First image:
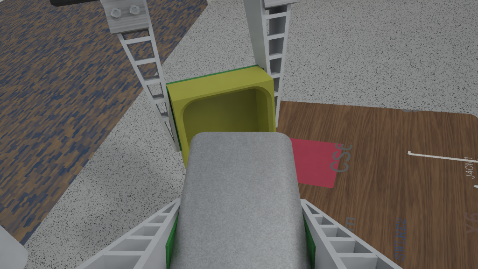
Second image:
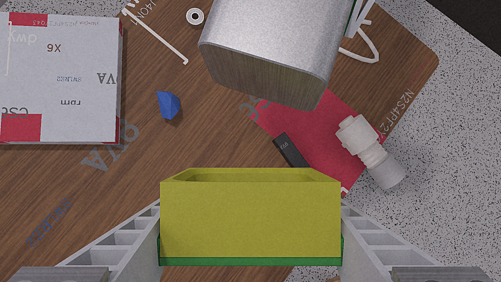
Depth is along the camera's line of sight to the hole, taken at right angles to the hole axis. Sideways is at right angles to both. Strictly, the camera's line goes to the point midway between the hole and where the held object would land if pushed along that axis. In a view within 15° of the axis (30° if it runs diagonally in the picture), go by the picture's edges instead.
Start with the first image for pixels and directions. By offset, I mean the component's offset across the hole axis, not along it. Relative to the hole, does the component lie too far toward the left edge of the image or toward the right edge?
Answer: It lies too far toward the left edge.

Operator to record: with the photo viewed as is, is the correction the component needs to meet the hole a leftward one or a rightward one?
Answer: Rightward

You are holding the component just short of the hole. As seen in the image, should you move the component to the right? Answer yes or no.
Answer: Yes

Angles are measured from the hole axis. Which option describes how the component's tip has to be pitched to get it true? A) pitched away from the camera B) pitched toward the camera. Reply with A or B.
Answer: A

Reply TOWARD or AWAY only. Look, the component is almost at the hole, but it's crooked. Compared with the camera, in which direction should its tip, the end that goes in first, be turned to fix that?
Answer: AWAY

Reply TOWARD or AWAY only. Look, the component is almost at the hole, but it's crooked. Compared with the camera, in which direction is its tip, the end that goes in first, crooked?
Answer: TOWARD

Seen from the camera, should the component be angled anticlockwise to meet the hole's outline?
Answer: Yes

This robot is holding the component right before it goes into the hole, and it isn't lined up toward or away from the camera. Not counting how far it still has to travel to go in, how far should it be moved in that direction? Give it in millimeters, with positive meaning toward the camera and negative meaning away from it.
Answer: -3.2 mm

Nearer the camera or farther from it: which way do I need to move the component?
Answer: Farther from it.

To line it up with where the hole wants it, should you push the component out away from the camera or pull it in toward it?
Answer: Push out

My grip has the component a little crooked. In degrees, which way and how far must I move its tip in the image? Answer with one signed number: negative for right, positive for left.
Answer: 20°

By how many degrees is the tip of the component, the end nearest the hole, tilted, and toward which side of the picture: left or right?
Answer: 20° to the right
